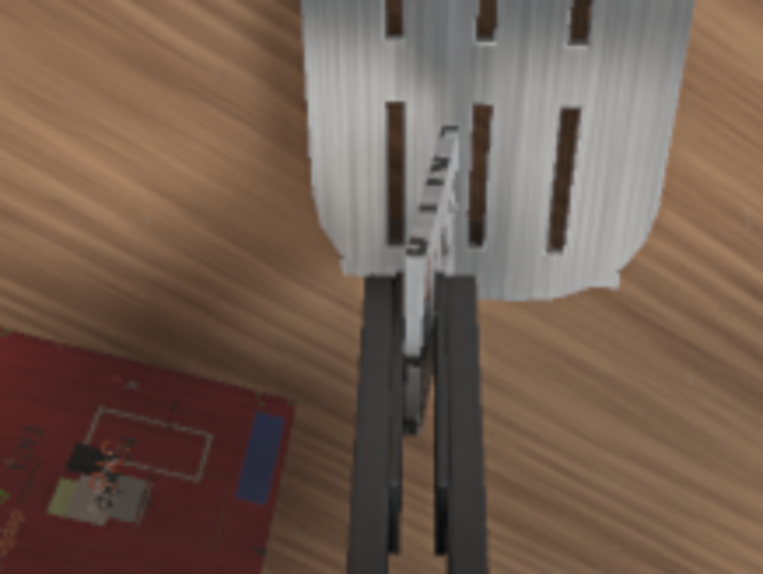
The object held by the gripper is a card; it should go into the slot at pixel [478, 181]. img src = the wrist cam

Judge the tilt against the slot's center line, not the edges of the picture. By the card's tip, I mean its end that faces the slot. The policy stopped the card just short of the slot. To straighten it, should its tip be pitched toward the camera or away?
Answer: Its tip should be pitched toward the camera.

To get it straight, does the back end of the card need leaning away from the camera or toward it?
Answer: Away from the camera

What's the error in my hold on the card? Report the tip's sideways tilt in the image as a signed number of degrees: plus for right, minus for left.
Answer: 5°

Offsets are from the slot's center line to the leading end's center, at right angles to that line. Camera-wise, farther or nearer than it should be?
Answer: Nearer

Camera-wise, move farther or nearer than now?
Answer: Farther

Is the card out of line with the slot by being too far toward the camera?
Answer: Yes

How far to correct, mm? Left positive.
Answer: -3.9 mm
